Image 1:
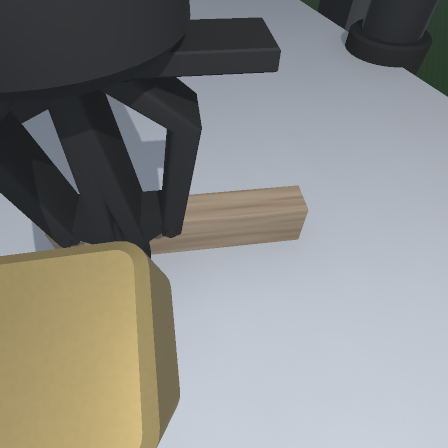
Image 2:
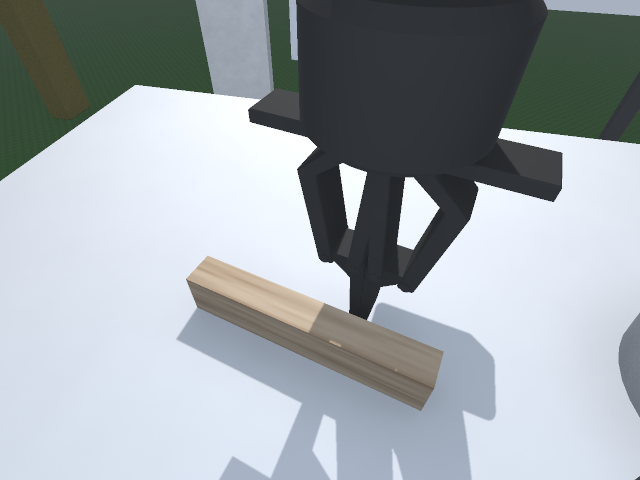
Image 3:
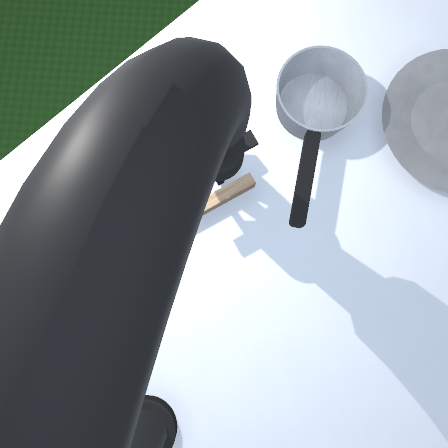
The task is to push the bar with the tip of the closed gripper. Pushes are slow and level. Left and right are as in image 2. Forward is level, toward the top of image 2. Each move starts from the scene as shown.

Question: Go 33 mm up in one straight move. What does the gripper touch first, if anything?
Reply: Nothing

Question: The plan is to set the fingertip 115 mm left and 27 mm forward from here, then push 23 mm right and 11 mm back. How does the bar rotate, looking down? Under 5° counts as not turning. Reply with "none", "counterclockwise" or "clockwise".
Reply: none

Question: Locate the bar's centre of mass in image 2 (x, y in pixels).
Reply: (305, 326)

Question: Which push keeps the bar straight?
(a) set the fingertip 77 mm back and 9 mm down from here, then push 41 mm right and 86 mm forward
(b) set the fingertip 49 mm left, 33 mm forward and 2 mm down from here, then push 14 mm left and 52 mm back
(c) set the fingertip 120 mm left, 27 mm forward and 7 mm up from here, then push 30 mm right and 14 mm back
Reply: (c)

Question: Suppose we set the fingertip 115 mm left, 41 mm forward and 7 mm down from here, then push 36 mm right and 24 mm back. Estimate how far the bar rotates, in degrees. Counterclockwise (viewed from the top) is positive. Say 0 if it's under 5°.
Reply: 0

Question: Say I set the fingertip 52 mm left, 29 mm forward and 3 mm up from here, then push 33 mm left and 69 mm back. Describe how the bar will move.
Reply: It slides, and turns counterclockwise by about 45° (seen from above).

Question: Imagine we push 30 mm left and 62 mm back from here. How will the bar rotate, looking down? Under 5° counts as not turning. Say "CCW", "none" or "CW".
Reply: CW

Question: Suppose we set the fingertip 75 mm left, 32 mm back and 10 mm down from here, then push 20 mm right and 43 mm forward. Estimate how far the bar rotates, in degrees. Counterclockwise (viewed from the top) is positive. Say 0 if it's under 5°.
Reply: -25

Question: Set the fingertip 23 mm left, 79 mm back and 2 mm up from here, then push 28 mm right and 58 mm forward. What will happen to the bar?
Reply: It slides, and turns counterclockwise by about 20° (seen from above).

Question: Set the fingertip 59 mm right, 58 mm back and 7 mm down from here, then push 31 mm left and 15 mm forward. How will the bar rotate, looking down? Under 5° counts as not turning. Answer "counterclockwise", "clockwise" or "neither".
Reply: neither

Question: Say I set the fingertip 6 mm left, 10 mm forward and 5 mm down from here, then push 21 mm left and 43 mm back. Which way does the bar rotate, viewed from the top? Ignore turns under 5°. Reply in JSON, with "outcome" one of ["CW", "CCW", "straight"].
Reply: {"outcome": "CW"}

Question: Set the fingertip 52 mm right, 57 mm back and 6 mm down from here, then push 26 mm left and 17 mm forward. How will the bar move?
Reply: It slides along with almost no turn.

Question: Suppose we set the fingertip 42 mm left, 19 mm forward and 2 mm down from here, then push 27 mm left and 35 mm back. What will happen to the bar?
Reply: It slides, and turns counterclockwise by about 30° (seen from above).

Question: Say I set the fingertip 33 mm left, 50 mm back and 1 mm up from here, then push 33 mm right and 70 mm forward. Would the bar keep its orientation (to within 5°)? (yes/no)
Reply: no
